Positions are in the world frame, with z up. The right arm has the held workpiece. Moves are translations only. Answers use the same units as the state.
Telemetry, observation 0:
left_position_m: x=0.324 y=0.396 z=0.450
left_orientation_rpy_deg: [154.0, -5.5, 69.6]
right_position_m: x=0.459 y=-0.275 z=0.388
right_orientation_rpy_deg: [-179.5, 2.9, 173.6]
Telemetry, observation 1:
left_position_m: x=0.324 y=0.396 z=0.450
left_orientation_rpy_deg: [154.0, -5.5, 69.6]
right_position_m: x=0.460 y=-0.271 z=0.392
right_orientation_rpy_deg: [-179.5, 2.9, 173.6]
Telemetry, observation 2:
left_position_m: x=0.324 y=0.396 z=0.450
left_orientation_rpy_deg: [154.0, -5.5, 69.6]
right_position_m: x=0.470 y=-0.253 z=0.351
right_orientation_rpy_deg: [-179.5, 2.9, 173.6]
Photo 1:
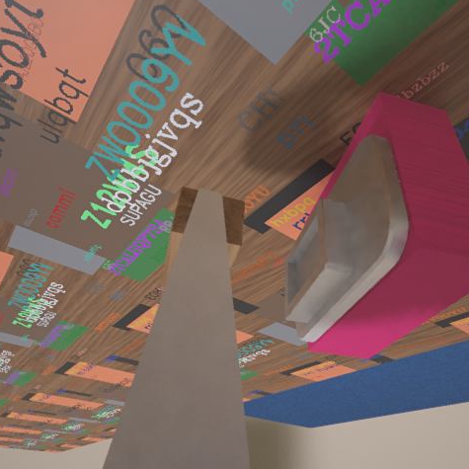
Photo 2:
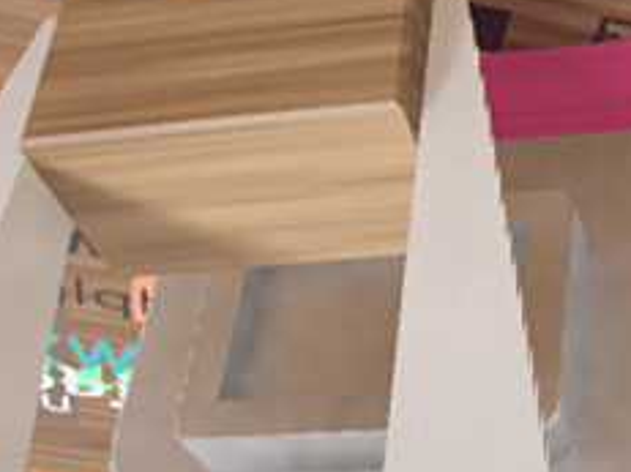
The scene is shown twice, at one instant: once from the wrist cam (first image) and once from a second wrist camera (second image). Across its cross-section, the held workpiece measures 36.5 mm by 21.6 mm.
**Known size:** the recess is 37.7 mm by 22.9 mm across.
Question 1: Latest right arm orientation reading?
[-179.5, 2.9, 173.6]

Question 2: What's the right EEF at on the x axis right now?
0.470
